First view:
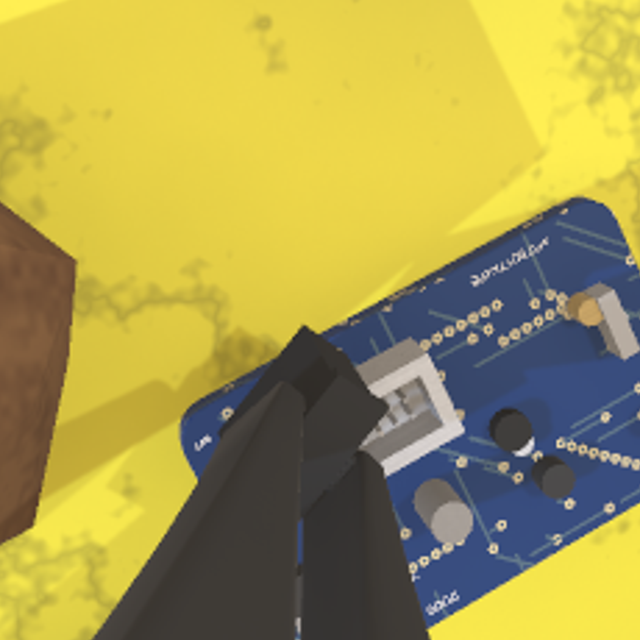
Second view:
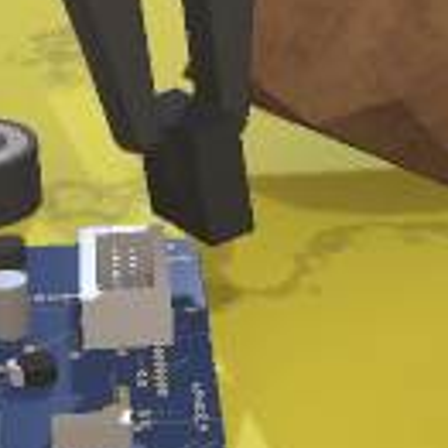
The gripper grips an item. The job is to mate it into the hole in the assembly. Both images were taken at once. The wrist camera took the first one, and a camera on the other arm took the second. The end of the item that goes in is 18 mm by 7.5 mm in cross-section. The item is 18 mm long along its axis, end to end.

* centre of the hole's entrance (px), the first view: [372, 434]
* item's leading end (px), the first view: [281, 391]
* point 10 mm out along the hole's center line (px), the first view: [392, 461]
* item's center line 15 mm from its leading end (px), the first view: [307, 445]
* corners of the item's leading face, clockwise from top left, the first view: [302, 322], [345, 353], [261, 459], [217, 430]
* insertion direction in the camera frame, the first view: [-0.22, -0.10, 0.97]
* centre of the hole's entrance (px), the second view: [123, 260]
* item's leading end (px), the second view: [202, 223]
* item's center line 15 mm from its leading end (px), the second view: [187, 129]
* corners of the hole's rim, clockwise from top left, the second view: [94, 234], [149, 230], [154, 287], [96, 290]
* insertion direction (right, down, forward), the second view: [0.08, 0.86, 0.51]
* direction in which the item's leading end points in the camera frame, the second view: [0.19, 0.86, 0.47]
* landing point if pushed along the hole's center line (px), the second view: [202, 230]
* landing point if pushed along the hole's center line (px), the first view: [280, 388]
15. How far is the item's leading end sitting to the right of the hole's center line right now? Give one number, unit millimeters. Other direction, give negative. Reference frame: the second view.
12
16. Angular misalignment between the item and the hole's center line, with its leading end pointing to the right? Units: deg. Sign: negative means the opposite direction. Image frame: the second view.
7
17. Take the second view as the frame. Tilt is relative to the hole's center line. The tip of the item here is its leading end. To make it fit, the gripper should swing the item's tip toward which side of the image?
Left
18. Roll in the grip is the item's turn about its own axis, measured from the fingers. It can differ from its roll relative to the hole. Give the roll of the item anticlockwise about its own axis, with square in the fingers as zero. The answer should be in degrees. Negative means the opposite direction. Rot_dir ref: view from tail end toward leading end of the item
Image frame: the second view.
6
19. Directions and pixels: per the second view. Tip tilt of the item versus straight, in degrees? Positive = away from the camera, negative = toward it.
-2°
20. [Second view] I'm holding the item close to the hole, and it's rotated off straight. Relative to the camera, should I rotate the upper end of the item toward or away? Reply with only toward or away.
toward
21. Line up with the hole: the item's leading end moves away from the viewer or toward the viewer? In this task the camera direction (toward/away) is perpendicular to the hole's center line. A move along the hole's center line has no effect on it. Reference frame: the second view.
toward
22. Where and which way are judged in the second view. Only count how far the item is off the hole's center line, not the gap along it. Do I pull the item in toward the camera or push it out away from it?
Pull it in toward the camera, 9 mm.
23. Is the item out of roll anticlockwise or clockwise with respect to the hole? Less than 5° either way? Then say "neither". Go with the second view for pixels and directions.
anticlockwise
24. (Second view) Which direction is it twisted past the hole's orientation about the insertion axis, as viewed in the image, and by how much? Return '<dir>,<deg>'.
counterclockwise,26
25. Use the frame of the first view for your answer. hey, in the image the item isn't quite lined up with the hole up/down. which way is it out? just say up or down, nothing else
up
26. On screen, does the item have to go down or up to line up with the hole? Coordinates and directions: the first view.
Down
